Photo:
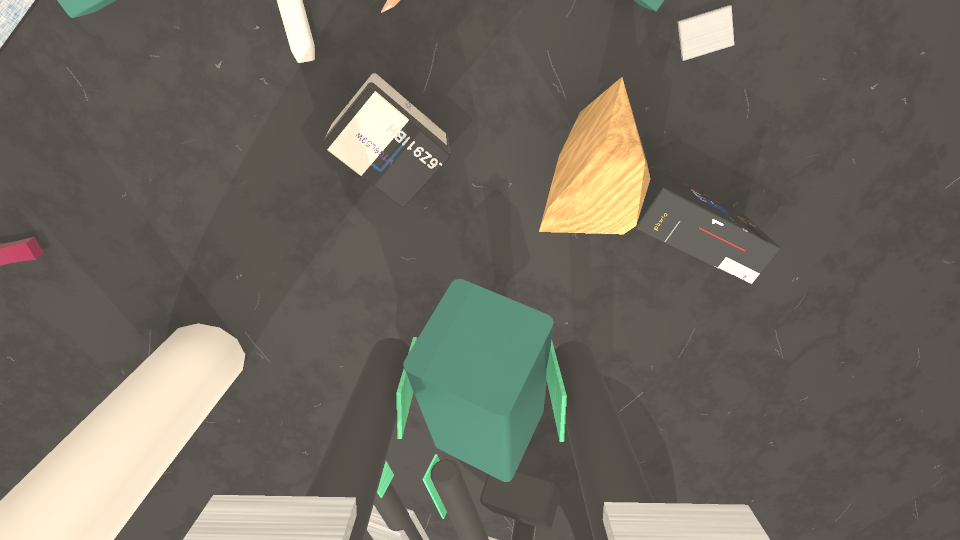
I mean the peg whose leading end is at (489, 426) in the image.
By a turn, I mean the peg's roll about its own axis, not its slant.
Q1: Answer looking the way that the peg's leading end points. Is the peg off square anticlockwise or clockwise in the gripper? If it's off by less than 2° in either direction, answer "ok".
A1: clockwise
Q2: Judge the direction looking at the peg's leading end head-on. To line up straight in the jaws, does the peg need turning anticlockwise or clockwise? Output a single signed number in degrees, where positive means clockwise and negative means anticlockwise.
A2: +26
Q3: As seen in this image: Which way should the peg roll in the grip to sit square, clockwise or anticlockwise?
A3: anticlockwise
